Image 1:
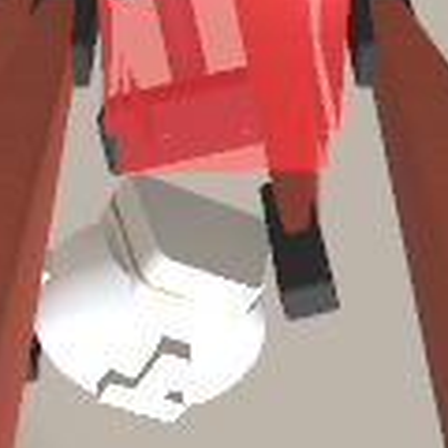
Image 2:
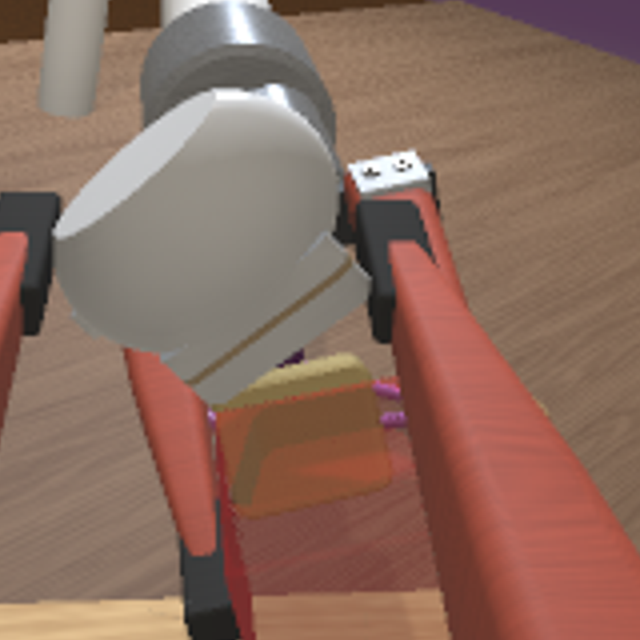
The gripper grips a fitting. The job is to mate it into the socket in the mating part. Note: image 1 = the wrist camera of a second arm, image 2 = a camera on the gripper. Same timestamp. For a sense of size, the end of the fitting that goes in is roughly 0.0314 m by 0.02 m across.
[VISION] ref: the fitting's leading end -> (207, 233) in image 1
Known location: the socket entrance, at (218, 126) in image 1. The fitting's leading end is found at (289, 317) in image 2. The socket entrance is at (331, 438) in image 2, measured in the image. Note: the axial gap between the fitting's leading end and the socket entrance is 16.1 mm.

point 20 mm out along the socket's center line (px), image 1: (218, 209)
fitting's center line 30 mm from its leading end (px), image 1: (128, 341)
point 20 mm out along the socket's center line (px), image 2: (308, 329)
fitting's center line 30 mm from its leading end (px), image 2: (154, 185)
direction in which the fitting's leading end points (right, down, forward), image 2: [0.67, 0.68, 0.31]
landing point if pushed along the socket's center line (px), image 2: (307, 401)
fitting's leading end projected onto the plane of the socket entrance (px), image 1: (207, 164)

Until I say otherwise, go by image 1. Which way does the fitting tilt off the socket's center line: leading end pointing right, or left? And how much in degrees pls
right, 30°

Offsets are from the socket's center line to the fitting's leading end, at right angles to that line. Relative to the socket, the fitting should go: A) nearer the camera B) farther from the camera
B

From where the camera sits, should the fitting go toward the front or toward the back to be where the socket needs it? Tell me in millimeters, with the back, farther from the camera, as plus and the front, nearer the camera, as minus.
+9.8 mm

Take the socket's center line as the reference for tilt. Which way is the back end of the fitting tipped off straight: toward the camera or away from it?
The back end is tipped toward the camera.

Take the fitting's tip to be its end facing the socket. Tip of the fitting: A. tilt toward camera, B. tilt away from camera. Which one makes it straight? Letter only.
A

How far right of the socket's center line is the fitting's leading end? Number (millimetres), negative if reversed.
-1.9

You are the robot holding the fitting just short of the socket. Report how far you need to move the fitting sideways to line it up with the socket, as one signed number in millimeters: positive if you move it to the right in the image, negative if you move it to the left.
+1.9 mm

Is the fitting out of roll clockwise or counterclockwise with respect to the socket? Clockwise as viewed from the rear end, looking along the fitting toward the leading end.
clockwise

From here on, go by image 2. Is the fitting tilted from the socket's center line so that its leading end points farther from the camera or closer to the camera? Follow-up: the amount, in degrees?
closer, 2°

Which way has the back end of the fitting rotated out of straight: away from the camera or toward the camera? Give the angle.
Away from the camera, 2°
